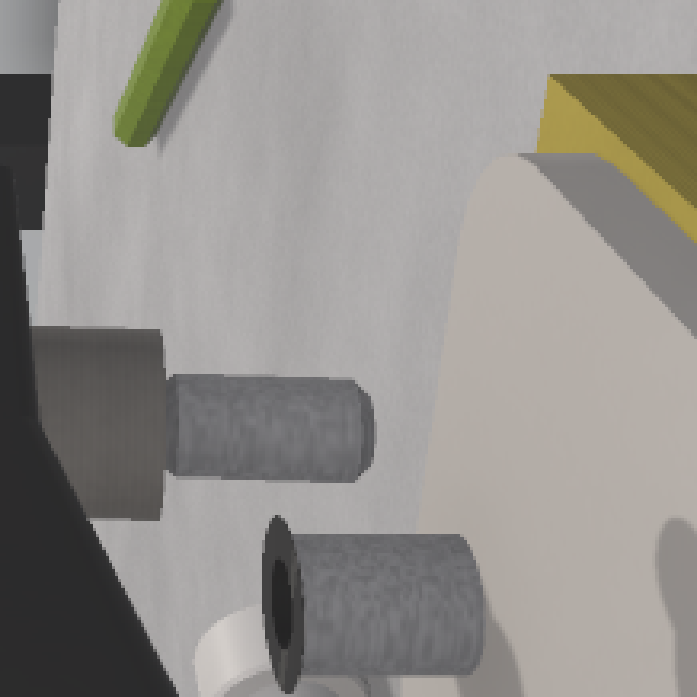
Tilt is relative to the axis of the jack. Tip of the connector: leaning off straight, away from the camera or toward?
Toward
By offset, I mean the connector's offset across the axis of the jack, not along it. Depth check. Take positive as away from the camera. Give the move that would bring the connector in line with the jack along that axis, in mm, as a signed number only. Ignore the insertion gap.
+26.9
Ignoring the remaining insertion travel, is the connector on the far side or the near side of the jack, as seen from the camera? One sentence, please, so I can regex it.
It is on the near side.
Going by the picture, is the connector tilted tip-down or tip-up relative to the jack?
tip-down
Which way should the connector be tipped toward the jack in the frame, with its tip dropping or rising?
rising
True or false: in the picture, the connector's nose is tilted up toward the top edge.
False
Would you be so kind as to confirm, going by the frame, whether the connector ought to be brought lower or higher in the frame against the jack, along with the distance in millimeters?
Lower, 10.0 mm
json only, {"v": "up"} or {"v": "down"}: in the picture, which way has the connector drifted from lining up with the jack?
{"v": "up"}
